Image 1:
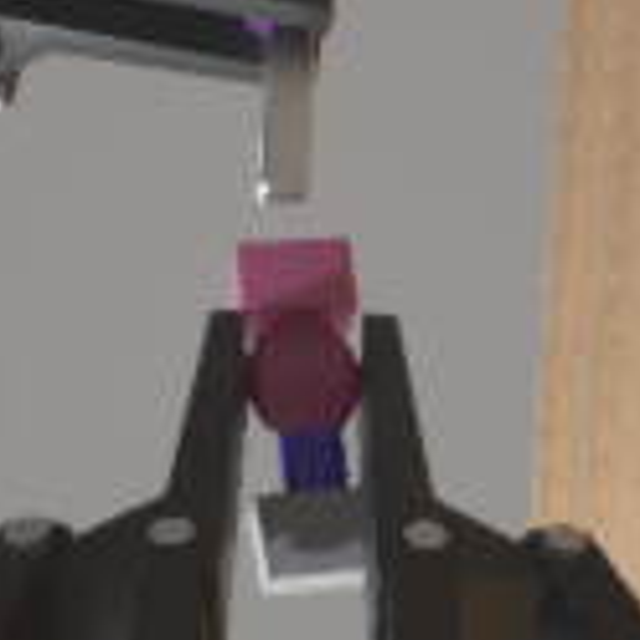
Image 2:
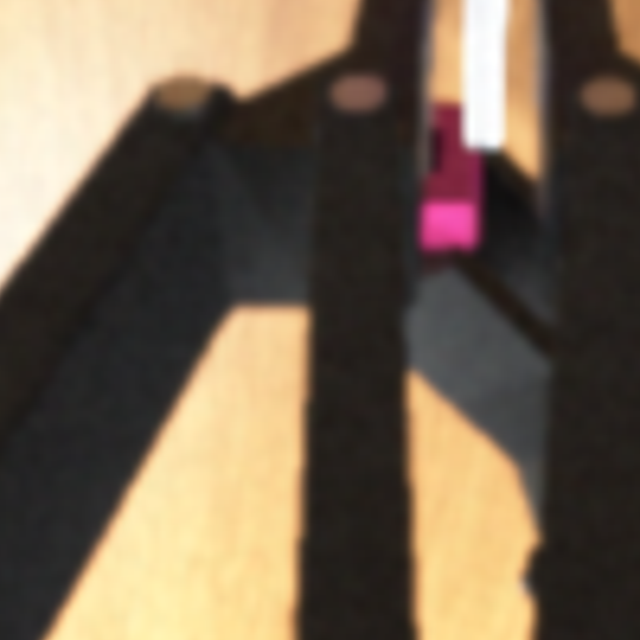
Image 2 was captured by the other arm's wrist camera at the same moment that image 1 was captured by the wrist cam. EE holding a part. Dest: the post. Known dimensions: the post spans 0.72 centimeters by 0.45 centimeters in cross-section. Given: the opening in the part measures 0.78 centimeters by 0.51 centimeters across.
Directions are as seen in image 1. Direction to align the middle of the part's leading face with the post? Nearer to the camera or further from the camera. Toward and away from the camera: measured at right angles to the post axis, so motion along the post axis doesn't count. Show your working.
Image 1: leading end at (289, 259), post at (284, 197)
Image 2: leading end at (425, 149), post at (483, 127)
Let g be the gap along the axis, d the offset away from image 1's camera, and s the offset to the right in image 1
s ≈ 1.0 mm
In image 1 it looks 9.6 mm out along the axis: 0.87 g + 0.49 d = 9.6
In image 2 it looks -8.0 mm across the axis (right is positive): -1.0 d + 0.08 s = -8.0
Solving: g = 6.5 mm, d = 8.1 mm
=> nearer

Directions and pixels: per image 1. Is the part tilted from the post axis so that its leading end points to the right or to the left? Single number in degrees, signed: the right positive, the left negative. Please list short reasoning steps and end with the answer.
Leading end at (289, 259)
50 mm back along its center line: (326, 577)
If it were straight, that would be at (280, 579)
The difference has a component of 46.4 px to the right
At about 7.17 px/mm, that's 46.4 / 7.17 = 6.5 mm
Its tail end leans asin(6.5 / 50) = 7° that way, so its leading end points to the left
=> -7

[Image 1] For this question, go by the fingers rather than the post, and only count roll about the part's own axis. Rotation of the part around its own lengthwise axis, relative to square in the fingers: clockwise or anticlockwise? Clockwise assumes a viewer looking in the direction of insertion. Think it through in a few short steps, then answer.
Across its leading end, its midline runs from (233, 262) to (344, 257)
Square in the fingers, that would run from (233, 264) to (344, 254)
So it's rolled about 5° clockwise
=> clockwise

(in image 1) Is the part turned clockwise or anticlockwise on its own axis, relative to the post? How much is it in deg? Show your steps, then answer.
Across its leading end, its midline runs from (233, 262) to (344, 257)
Matched to the post, that would run from (233, 262) to (343, 257)
So it's rolled about 1° anticlockwise
=> anticlockwise, 1°
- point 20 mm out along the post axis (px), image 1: (280, 319)
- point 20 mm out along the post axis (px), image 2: (481, 221)
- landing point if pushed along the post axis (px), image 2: (424, 118)
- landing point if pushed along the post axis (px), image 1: (290, 223)

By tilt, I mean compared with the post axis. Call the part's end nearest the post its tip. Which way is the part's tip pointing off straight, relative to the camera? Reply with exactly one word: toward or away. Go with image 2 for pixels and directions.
toward

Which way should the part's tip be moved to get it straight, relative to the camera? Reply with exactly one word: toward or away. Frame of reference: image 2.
away

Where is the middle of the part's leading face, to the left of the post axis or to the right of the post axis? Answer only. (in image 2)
left
